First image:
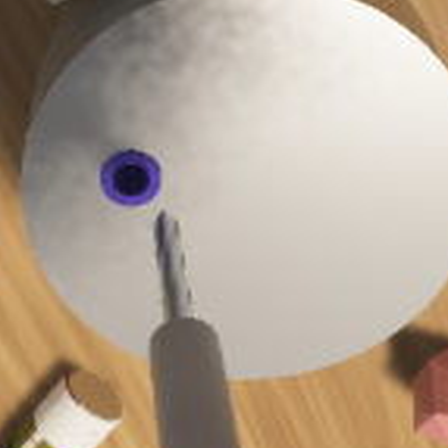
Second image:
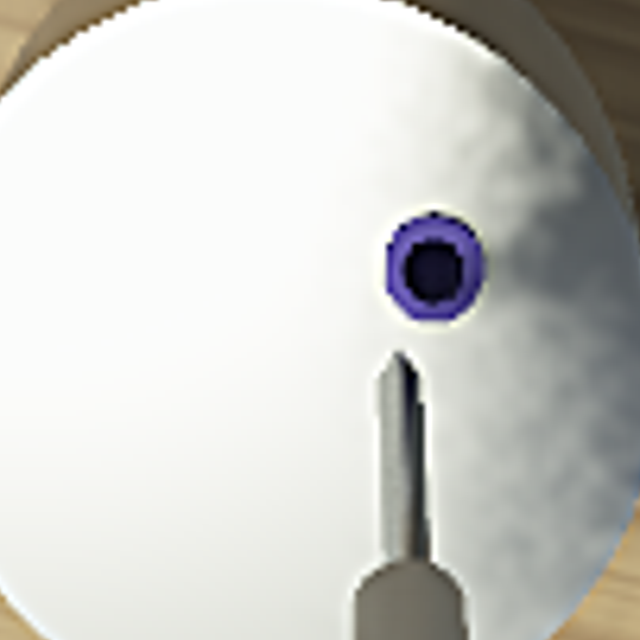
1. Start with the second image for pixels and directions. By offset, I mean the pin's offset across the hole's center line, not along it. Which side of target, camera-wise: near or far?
Far.

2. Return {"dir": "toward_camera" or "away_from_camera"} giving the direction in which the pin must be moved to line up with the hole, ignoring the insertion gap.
{"dir": "toward_camera"}

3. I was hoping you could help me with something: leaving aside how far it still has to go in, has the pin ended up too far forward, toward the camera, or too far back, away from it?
back

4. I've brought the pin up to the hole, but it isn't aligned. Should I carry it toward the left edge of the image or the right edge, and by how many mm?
The right edge, 3.1 mm

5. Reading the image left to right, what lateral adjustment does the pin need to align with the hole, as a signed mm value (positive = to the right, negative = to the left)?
+3.1 mm

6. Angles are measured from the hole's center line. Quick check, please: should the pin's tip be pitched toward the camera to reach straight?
No

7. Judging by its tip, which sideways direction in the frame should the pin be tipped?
Right

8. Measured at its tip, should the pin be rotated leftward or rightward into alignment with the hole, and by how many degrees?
Rightward, 2°
